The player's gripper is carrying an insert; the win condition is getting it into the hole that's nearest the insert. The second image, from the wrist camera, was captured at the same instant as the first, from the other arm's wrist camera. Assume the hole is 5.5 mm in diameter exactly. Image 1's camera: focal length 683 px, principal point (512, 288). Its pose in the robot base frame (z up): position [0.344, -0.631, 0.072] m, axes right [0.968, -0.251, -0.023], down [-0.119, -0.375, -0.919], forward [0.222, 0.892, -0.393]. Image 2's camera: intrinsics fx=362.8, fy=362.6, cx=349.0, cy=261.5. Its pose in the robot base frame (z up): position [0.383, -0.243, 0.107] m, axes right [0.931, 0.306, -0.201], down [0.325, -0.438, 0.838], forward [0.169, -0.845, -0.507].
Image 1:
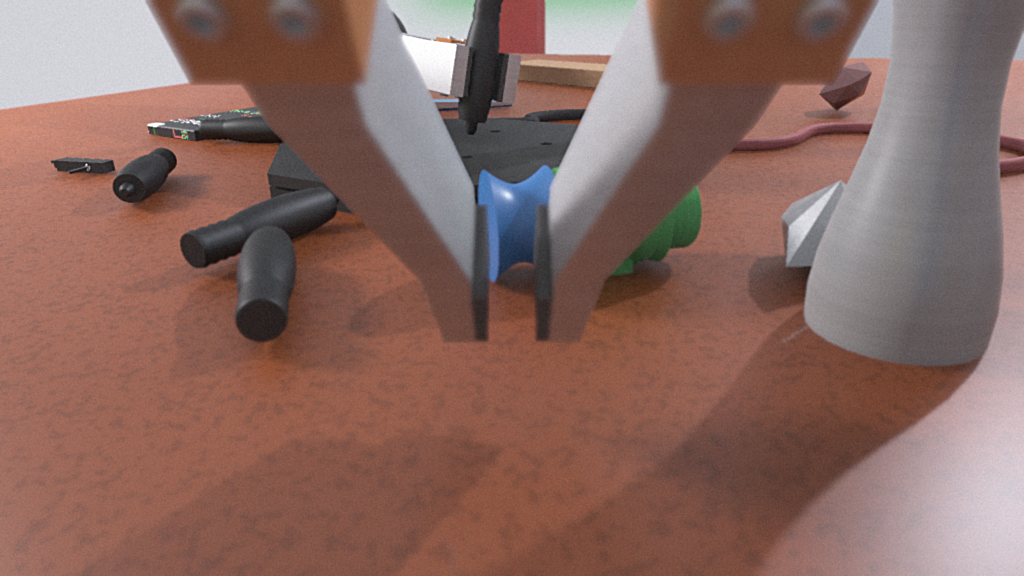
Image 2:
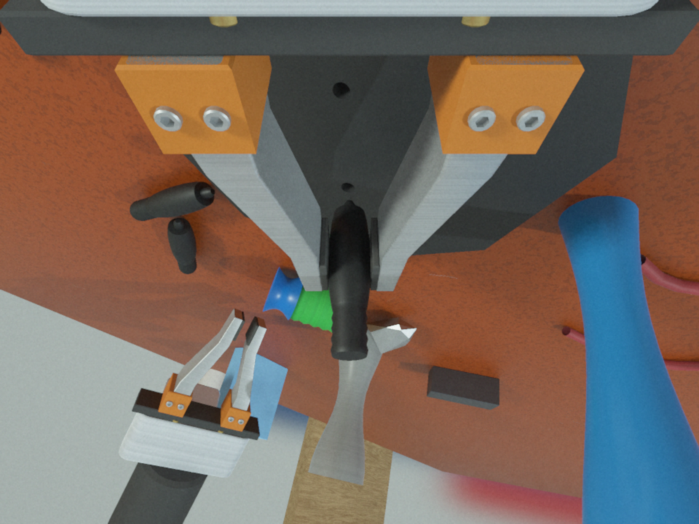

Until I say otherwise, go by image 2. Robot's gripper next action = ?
Tilt the insert's back end 12° left, pivoting on its leading end. Move the insert 0.2 cm left and 0.2 cm farther from the camera. Then push it straight in.
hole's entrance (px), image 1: (468, 157)
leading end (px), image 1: (470, 134)
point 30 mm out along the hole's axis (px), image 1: (464, 82)
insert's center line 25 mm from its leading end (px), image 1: (478, 72)
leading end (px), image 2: (349, 202)
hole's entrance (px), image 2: (347, 187)
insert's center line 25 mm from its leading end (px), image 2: (349, 259)
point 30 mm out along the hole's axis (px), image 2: (330, 250)
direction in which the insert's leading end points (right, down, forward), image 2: [0.00, -0.87, 0.50]
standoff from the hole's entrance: 0.9 cm
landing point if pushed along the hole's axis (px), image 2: (354, 185)
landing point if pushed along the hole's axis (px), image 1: (471, 155)
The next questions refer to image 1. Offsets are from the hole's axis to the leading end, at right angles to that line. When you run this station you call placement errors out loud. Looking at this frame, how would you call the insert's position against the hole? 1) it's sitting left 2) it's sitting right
2
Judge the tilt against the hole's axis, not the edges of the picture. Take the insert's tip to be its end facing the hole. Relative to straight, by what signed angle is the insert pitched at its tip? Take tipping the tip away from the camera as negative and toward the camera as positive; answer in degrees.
+5°
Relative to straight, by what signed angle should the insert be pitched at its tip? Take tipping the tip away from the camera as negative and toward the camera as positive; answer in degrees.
-5°
